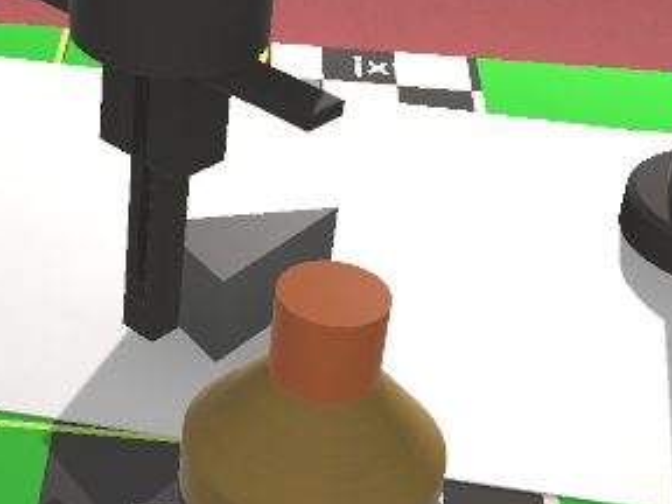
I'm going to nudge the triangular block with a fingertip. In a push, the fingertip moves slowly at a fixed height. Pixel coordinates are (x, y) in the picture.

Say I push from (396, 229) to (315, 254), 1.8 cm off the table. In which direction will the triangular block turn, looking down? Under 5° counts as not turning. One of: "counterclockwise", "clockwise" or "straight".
straight
